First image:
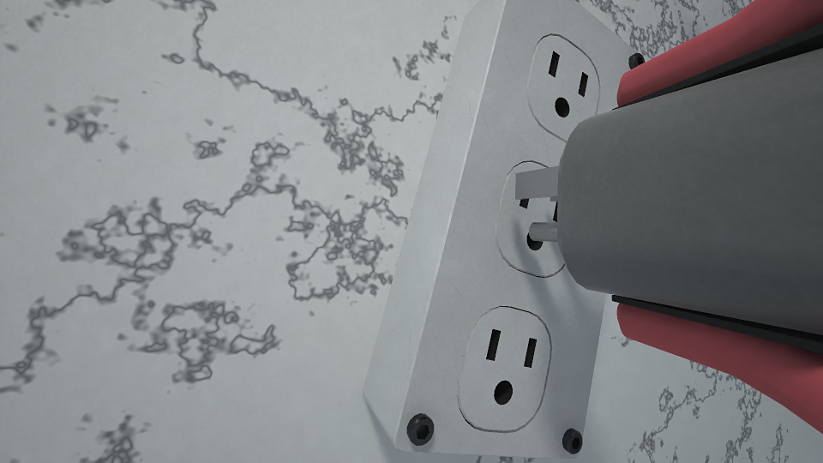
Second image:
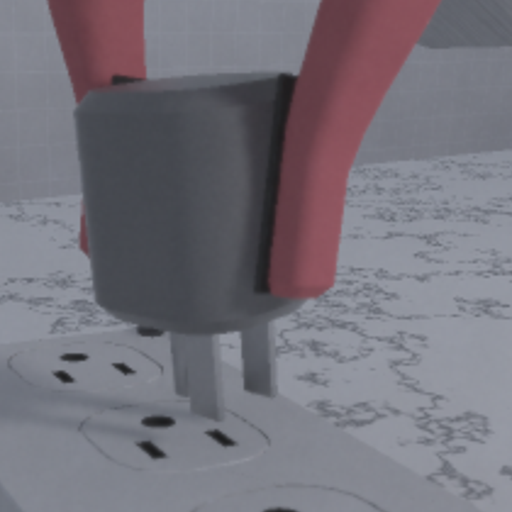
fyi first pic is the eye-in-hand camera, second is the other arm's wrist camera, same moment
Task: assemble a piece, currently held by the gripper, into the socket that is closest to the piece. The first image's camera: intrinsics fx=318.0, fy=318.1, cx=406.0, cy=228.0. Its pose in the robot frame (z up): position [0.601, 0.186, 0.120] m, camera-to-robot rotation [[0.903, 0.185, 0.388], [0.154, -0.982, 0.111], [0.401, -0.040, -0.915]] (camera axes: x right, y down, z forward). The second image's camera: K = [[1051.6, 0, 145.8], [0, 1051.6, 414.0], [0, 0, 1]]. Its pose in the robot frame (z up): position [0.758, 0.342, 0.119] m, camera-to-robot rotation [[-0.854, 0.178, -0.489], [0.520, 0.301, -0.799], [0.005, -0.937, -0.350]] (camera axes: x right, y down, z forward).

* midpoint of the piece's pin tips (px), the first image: [534, 208]
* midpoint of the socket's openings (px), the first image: [539, 219]
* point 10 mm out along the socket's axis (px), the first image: [570, 216]
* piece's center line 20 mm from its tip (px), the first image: [616, 204]
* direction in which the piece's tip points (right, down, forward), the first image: [-0.47, -0.02, 0.88]
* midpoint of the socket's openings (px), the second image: [173, 433]
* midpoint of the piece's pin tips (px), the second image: [212, 399]
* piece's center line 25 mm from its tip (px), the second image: [202, 254]
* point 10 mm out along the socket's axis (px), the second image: [173, 376]
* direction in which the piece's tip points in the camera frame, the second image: [0.09, 0.93, 0.36]
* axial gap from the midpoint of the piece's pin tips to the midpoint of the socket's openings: 5.0 mm
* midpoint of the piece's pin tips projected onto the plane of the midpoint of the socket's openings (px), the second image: [212, 427]
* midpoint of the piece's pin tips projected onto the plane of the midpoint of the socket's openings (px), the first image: [519, 210]
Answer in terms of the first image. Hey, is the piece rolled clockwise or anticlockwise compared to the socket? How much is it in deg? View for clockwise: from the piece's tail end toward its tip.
17.6° anticlockwise
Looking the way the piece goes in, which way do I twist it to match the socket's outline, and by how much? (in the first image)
Clockwise, 17.6°
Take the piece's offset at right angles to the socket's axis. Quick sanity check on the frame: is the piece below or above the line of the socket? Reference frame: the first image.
Above
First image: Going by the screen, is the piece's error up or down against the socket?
The error is up on the screen.
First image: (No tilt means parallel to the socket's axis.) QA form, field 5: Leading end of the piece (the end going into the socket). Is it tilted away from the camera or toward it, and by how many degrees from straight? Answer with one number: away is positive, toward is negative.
-4.1°
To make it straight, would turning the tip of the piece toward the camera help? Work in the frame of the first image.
No
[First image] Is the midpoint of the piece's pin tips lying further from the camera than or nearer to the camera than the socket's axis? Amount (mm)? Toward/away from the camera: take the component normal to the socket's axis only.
6.6 mm nearer
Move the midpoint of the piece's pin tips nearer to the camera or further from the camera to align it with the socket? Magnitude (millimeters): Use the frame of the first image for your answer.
6.6 mm further
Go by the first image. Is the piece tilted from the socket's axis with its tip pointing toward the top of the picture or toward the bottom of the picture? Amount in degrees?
3.8° up
